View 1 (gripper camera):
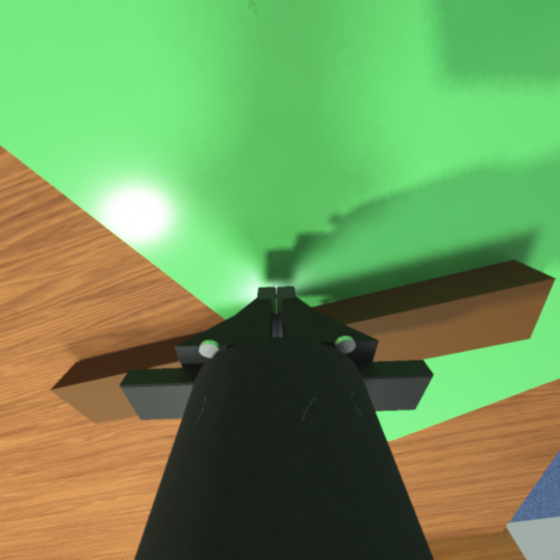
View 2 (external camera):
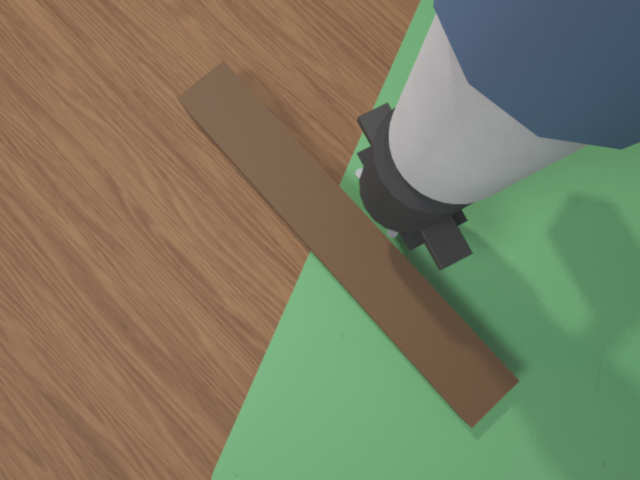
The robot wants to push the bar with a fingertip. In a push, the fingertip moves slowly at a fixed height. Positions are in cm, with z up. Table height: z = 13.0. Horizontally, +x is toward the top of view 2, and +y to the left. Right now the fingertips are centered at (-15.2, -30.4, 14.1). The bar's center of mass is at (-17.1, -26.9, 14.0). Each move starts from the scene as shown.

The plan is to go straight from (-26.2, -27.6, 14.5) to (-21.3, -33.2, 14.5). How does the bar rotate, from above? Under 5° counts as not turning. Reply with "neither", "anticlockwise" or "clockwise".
anticlockwise

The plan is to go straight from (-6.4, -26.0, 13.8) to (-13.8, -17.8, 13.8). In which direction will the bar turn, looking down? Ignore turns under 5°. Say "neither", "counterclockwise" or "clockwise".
counterclockwise

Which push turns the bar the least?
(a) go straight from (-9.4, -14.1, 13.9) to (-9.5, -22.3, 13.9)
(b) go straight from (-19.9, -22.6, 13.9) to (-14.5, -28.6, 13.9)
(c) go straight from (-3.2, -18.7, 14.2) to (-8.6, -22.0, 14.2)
(c)

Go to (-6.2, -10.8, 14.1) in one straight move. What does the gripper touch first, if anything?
The bar

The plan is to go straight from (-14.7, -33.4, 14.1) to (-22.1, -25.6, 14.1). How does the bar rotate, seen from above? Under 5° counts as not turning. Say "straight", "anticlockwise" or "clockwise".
clockwise

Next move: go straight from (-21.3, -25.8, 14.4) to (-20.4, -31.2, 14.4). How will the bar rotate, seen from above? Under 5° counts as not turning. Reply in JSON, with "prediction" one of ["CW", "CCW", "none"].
{"prediction": "CCW"}

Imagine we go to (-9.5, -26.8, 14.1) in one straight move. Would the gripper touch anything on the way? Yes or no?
No

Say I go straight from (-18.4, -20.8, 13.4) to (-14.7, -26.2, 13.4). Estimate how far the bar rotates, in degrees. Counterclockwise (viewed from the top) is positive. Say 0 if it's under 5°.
-17

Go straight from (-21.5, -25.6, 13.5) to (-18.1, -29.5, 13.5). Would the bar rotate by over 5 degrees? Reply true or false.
true

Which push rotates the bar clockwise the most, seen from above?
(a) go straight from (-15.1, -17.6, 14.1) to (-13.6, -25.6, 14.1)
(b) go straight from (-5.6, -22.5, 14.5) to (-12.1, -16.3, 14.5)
(a)

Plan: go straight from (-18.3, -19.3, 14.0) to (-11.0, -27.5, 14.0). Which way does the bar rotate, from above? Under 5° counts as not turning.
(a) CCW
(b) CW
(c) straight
b

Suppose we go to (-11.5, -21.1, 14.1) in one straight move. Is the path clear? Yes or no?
No

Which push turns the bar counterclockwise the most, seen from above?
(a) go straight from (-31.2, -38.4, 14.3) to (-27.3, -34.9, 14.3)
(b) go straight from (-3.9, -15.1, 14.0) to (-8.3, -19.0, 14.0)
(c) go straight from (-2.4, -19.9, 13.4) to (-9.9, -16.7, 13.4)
(c)
